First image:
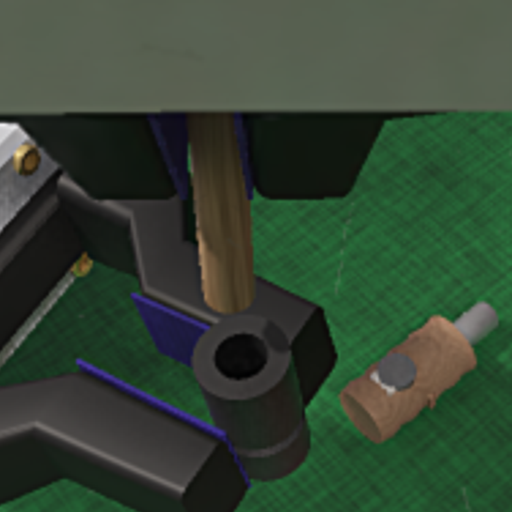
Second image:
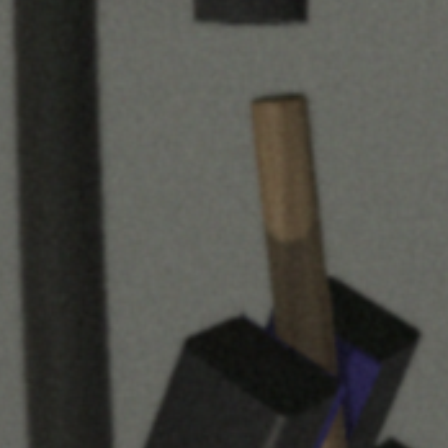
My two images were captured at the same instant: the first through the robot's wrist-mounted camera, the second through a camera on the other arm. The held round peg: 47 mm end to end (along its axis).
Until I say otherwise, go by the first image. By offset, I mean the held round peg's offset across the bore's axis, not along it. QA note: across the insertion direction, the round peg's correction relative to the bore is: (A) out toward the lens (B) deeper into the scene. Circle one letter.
A
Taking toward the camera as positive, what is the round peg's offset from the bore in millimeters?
-4 mm
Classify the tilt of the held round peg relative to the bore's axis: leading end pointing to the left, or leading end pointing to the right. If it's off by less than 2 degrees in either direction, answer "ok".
left
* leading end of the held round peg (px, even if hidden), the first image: [229, 295]
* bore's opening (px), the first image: [241, 356]
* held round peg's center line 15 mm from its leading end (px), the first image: [222, 208]
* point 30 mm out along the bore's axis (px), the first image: [193, 195]
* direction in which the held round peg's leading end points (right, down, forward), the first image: [-0.02, 0.67, 0.74]
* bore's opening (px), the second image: [250, 22]
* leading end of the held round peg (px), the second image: [278, 95]
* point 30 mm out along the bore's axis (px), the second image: [250, 309]
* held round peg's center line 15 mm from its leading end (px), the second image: [294, 240]
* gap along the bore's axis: 8 mm
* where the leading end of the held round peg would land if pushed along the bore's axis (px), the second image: [278, 21]
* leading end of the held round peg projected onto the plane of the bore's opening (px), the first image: [240, 330]
